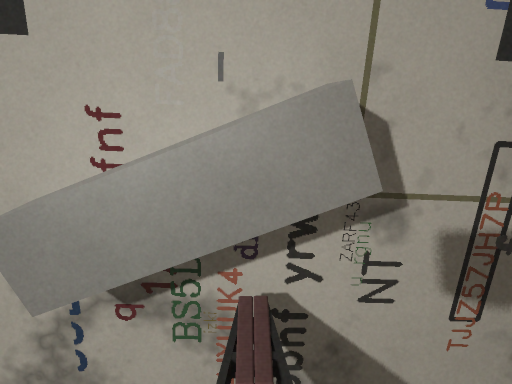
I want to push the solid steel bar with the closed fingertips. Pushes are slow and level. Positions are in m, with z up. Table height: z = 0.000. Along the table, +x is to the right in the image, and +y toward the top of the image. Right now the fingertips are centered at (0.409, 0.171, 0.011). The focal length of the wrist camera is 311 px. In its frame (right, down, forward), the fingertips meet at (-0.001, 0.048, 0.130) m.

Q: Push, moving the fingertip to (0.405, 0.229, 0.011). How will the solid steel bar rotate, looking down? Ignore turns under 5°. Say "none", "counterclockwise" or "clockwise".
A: counterclockwise

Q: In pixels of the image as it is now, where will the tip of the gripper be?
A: (241, 170)

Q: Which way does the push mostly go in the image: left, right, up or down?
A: up

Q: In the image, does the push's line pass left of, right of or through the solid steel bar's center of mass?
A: Right of it

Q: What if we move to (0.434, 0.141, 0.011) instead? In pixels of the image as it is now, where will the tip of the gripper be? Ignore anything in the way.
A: (308, 363)

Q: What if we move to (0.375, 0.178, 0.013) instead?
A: (167, 296)
